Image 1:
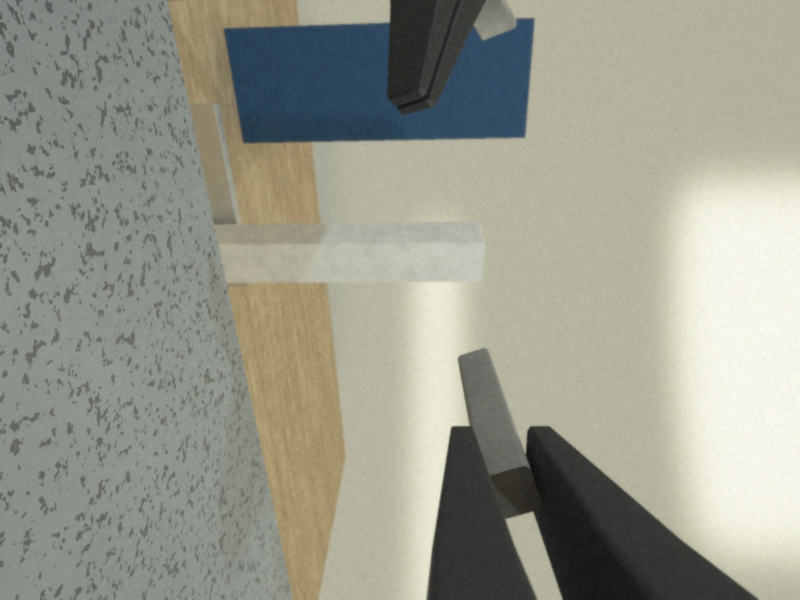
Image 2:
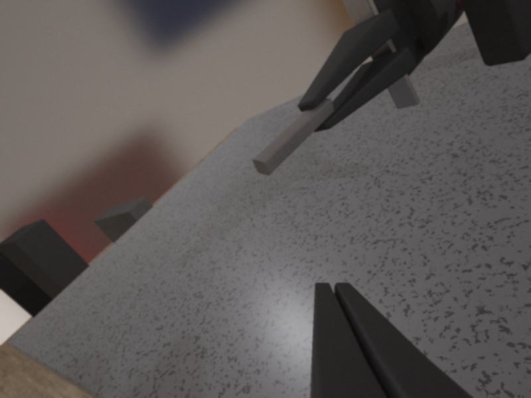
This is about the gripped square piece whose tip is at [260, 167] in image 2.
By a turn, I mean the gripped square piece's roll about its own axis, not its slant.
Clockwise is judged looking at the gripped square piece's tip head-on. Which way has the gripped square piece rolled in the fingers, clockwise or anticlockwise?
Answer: Clockwise

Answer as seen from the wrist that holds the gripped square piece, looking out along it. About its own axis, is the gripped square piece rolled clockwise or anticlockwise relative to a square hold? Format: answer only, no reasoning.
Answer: Anticlockwise

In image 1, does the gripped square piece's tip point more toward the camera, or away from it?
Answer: Away
